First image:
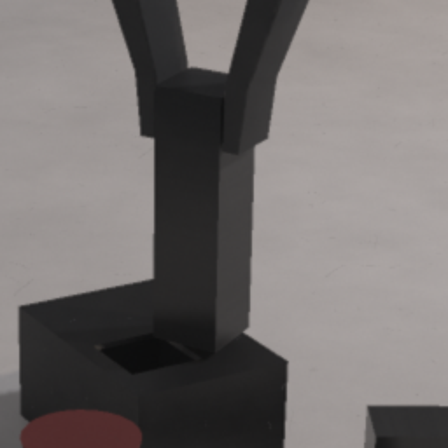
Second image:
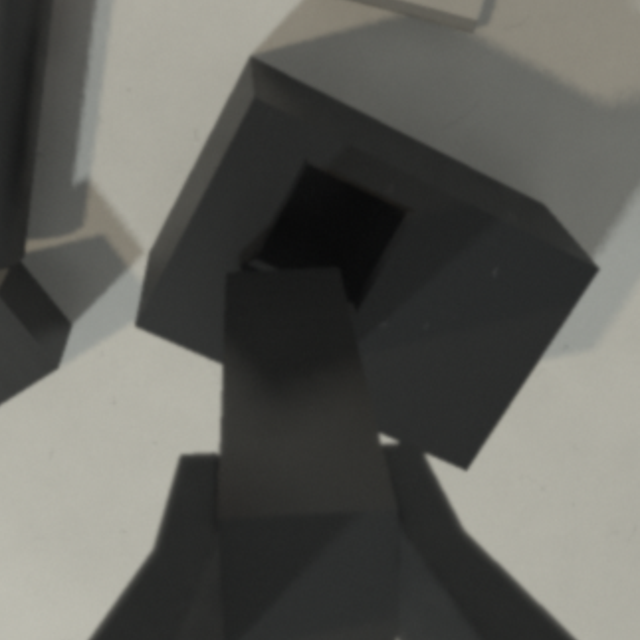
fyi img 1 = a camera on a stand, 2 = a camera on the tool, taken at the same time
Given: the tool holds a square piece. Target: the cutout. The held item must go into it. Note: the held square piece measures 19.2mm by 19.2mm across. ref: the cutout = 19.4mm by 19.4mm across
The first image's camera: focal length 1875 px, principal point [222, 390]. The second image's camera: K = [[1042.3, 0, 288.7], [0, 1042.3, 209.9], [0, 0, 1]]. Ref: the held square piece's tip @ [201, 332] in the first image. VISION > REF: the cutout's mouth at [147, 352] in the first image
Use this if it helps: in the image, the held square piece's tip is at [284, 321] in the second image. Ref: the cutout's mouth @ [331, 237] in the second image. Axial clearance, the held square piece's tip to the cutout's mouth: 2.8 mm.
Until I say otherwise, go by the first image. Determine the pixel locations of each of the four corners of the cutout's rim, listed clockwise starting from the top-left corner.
[97, 346], [160, 332], [196, 358], [133, 372]
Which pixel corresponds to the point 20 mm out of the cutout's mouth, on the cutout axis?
[147, 283]
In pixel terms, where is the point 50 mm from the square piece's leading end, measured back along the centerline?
[204, 158]
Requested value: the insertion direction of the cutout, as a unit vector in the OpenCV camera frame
[-0.03, 0.90, 0.43]
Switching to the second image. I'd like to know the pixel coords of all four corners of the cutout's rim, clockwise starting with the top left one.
[308, 164], [408, 213], [354, 307], [255, 261]
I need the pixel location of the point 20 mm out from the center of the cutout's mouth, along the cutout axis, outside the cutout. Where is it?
[344, 284]
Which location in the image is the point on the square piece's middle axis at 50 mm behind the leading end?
[299, 483]
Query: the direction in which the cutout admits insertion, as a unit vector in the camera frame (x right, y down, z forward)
[-0.05, -0.34, 0.94]
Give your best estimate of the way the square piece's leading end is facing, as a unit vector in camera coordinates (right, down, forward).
[-0.04, -0.31, 0.95]
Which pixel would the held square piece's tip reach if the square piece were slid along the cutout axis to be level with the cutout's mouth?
[283, 314]
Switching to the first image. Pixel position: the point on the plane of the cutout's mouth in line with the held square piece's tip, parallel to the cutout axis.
[201, 341]
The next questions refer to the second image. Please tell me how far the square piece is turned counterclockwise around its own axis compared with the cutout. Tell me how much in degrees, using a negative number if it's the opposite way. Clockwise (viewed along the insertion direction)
29.2
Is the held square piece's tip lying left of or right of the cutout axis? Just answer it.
left
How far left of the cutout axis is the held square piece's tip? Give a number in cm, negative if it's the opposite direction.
1.06
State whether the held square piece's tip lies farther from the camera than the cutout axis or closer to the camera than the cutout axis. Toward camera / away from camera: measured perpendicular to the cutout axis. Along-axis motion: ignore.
farther
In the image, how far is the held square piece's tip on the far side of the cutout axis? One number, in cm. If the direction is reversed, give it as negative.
1.27
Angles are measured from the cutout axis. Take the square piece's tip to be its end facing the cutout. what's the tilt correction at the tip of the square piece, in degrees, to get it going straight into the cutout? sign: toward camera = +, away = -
+1.6°
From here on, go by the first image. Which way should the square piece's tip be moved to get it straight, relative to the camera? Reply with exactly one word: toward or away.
toward
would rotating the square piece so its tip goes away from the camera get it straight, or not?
no
